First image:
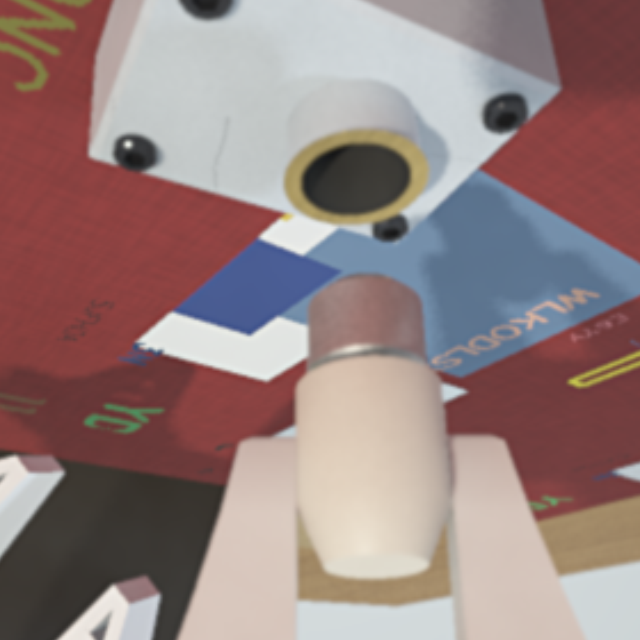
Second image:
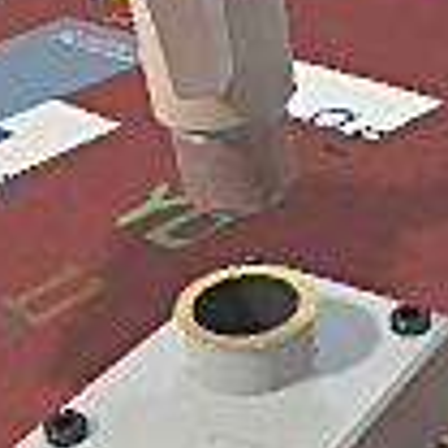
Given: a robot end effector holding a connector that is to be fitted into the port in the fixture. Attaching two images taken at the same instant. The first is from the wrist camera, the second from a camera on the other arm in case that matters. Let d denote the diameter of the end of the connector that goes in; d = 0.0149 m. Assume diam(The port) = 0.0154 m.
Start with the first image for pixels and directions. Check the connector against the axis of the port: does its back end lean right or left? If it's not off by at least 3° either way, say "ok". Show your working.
Tip at (364, 296)
30 mm back along its center line: (373, 515)
If it were straight, that would be at (383, 519)
The difference has a component of 8.9 px left
At about 8.66 px/mm, that's 8.9 / 8.66 = 1.0 mm
Its back end leans asin(1.0 / 30) = 2° that way, so its tip points right
Answer: ok

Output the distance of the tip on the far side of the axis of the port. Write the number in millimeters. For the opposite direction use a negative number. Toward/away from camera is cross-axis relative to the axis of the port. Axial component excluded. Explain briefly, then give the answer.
The first image: tip at (364, 296), port at (355, 181)
The second image: tip at (243, 194), port at (245, 304)
Let g be the gap along the axis, d the offset away from the first image's camera, and s the offset to the right in the first image
s ≈ -0.2 mm
In the first image it looks 14.4 mm out along the axis: 0.78 g + 0.62 d = 14.4
In the second image it looks 1.4 mm across the axis (right is positive): 0.99 d + 0.11 s = 1.4
Solving: g = 17.3 mm, d = 1.4 mm
Answer: +1.4

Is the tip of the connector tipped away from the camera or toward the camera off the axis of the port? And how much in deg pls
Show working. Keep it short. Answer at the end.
Tip at (364, 296)
30 mm back along its center line: (373, 515)
If it were straight, that would be at (383, 519)
The difference has a component of 3.7 px toward the camera
At about 2.02 px/mm, that's 3.7 / 2.02 = 1.8 mm
Its back end leans asin(1.8 / 30) = 3° that way, so its tip points away from the camera
Answer: Away, 3°
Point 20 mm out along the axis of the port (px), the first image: (366, 308)
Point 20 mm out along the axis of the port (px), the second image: (230, 175)
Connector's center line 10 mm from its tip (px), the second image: (230, 125)
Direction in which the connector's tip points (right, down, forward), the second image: [0.14, 0.81, 0.57]
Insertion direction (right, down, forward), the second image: [0.08, 0.84, 0.54]
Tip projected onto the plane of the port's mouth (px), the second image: (256, 304)
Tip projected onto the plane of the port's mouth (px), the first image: (355, 188)
